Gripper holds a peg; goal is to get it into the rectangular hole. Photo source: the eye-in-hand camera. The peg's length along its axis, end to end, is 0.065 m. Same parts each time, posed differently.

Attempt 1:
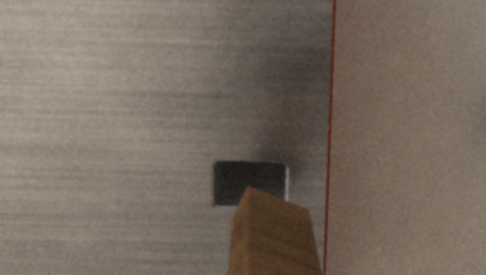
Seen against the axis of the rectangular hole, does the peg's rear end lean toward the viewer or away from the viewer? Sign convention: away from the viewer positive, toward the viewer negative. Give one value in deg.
-5

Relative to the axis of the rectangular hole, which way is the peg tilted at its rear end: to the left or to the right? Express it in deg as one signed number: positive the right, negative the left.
+4

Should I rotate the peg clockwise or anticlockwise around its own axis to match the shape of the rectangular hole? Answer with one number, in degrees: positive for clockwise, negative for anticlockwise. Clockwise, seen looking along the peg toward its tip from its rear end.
-23

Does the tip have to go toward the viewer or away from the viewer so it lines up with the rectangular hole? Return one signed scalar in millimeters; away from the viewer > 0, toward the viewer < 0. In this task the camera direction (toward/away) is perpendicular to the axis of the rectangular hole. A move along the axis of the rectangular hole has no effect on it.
-0.4

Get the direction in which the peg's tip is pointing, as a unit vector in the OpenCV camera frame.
[-0.10, -0.13, 0.99]

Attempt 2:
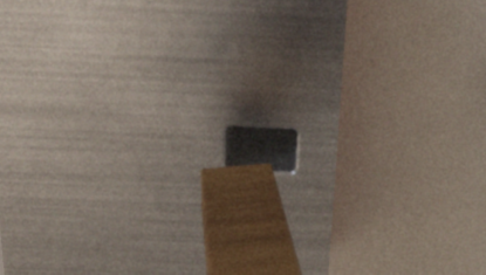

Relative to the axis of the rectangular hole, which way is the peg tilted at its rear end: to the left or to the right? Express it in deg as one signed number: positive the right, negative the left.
+11

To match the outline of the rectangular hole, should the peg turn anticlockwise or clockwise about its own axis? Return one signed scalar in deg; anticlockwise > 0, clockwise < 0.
-1

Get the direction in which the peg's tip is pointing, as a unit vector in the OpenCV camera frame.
[-0.21, -0.29, 0.93]

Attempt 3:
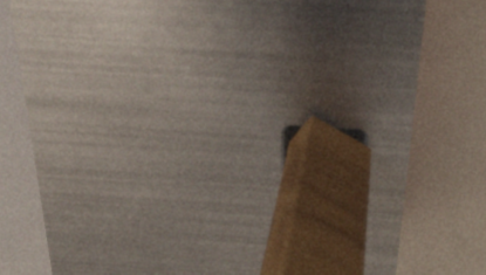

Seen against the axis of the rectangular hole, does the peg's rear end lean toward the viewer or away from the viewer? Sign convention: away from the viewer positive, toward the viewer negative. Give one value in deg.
+7

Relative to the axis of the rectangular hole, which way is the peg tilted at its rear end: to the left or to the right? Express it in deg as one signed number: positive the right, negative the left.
-4

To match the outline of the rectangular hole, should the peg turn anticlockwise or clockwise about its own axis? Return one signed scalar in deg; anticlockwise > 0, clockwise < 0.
+30

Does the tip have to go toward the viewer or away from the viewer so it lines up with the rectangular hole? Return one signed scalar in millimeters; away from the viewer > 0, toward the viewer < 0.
+1.8

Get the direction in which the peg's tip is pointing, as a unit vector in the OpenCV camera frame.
[0.12, -0.48, 0.87]

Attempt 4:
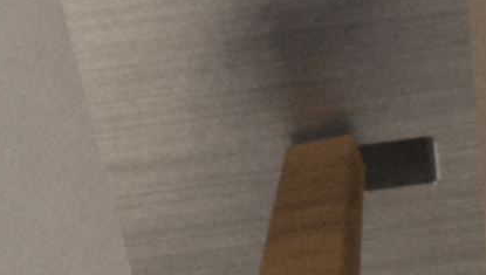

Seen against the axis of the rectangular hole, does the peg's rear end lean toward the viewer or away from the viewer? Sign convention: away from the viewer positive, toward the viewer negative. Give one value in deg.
+7

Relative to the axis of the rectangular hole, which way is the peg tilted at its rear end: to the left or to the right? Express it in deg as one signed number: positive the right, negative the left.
-8

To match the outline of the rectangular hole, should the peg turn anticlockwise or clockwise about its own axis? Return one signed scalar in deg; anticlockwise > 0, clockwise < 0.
-10

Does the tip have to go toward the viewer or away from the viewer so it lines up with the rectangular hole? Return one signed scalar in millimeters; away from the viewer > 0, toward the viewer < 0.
+5.1

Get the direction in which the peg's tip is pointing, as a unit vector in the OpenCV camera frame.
[0.10, -0.42, 0.90]

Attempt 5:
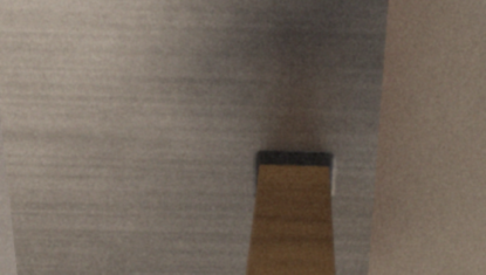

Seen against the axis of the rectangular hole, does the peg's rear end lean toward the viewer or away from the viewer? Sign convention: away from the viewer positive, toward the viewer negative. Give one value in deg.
0

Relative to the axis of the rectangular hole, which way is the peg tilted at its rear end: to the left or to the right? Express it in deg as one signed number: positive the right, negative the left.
0

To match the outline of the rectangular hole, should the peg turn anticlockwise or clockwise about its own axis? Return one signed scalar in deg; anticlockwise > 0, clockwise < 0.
0

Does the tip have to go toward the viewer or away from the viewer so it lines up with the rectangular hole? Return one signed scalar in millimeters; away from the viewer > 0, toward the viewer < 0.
0.0

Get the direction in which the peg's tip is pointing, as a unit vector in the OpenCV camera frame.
[-0.01, -0.28, 0.96]

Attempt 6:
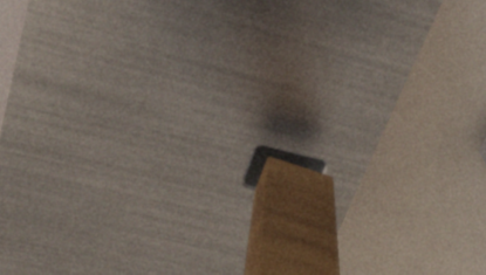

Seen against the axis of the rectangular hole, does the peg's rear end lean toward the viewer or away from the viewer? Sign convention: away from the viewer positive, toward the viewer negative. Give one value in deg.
-6

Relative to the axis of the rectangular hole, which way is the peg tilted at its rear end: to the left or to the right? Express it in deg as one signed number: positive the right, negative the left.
-3

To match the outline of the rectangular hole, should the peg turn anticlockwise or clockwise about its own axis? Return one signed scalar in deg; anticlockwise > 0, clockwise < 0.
+1

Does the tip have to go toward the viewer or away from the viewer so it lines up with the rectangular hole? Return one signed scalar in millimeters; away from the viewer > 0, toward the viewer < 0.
+4.0

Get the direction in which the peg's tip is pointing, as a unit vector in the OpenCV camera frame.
[-0.01, -0.28, 0.96]

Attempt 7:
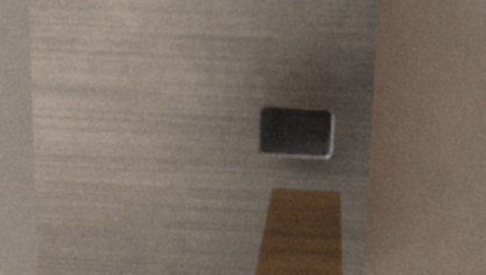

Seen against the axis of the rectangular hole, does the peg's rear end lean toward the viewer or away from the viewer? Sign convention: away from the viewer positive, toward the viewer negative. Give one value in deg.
0

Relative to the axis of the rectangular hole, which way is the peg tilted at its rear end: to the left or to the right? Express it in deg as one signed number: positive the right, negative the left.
0

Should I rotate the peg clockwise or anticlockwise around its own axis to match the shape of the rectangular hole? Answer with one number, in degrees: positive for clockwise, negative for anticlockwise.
0

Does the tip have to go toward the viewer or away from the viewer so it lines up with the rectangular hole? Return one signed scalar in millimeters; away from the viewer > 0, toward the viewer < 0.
-9.3

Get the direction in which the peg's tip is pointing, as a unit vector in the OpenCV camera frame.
[0.03, -0.16, 0.99]

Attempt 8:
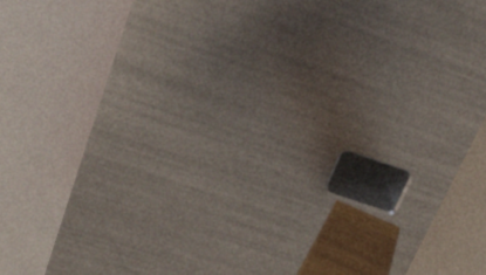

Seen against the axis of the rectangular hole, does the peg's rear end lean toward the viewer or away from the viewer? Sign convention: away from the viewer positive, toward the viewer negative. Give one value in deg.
-15

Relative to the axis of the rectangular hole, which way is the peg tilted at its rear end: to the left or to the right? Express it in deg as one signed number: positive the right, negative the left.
-12

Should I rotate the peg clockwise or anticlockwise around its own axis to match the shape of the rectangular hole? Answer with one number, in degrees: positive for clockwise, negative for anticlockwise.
+3

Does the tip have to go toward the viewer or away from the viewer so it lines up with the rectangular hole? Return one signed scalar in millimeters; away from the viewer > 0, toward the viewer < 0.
-4.2

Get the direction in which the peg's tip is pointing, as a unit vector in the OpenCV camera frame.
[0.23, -0.06, 0.97]
